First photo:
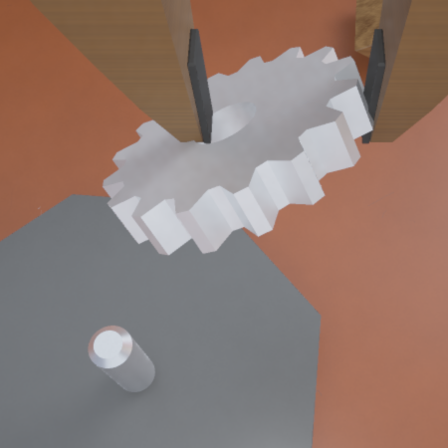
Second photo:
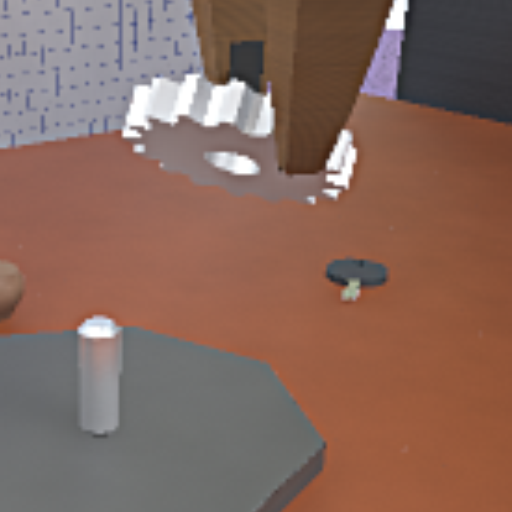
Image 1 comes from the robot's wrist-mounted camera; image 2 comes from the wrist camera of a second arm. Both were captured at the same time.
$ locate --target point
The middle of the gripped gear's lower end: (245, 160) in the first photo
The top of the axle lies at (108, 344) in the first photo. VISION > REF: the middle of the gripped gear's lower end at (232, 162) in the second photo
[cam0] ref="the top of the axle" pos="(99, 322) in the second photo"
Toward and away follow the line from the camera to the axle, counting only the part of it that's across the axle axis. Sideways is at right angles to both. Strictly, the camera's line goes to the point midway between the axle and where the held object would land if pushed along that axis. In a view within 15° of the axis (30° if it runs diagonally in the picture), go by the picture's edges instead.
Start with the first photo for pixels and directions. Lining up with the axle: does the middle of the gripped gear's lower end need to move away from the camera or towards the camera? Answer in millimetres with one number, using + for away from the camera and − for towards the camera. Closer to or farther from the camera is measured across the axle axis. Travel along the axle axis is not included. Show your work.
The first photo: bottom at (245, 160), axle at (108, 344)
The second photo: bottom at (232, 162), axle at (99, 322)
Let g be the gap along the axis, d the offset away from the first photo's camera, and s the offset to the right in the first photo
s ≈ 43.6 mm
In the first photo it looks 8.3 mm out along the axis: 0.39 g + 0.87 d - 0.32 s = 8.3
In the second photo it looks 35.7 mm out along the axis: 0.92 g + 0.26 d - 0.3 s = 35.7
Solving: g = 52.4 mm, d = 2.1 mm
So: -2.1
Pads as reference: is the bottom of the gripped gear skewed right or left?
right
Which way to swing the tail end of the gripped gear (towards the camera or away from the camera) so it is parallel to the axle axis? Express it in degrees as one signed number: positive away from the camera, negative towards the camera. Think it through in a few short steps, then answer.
Bottom at (245, 160)
10 mm back along its center line: (221, 116)
If it were straight, that would be at (241, 129)
The difference has a component of 25.0 px away from the camera
At about 4.7 px/mm, that's 25.0 / 4.7 = 5.3 mm
Its tail end leans asin(5.3 / 10) = 32° that way, so its bottom points towards the camera
So: -32
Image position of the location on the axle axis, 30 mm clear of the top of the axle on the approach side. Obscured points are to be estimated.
(69, 304)
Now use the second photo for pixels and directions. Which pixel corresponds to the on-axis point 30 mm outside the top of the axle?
(98, 217)
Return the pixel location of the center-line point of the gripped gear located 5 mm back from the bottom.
(238, 141)
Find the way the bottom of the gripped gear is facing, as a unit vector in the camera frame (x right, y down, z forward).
[-0.28, 0.96, -0.06]
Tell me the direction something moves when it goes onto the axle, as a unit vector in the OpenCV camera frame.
[0.01, 0.90, 0.44]
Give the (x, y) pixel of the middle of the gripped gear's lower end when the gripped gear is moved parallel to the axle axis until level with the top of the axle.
(220, 372)
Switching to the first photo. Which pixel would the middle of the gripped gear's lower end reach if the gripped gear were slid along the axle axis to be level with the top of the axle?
(257, 268)
